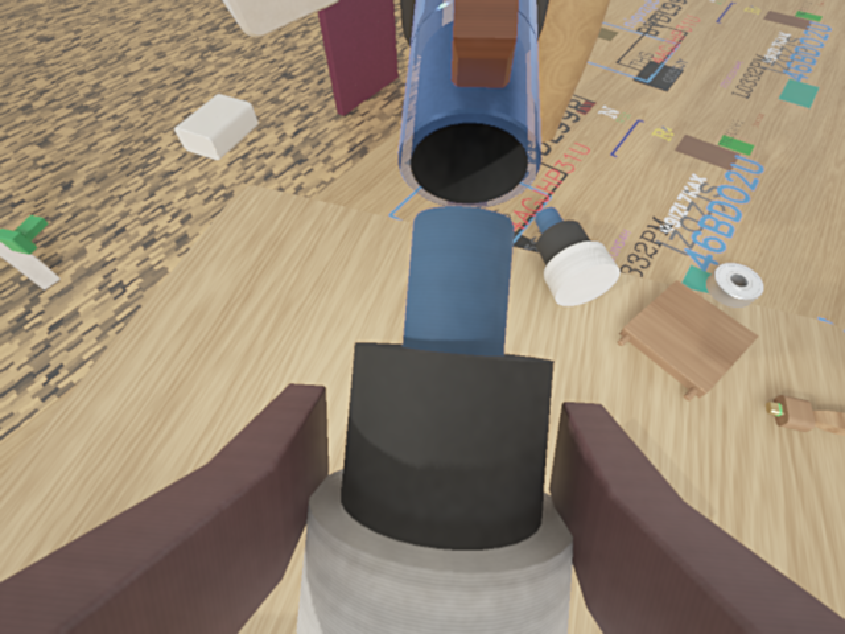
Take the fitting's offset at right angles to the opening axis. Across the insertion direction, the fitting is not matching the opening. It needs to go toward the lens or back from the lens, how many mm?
Toward the lens, 5.6 mm.

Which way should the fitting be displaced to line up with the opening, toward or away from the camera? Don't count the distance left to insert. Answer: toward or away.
toward

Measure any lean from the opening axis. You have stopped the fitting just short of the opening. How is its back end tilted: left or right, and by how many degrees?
Left, 2°

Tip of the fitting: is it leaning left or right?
Right.

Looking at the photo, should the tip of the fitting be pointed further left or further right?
It should be pointed further left.

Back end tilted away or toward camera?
away

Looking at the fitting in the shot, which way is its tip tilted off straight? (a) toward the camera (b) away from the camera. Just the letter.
a
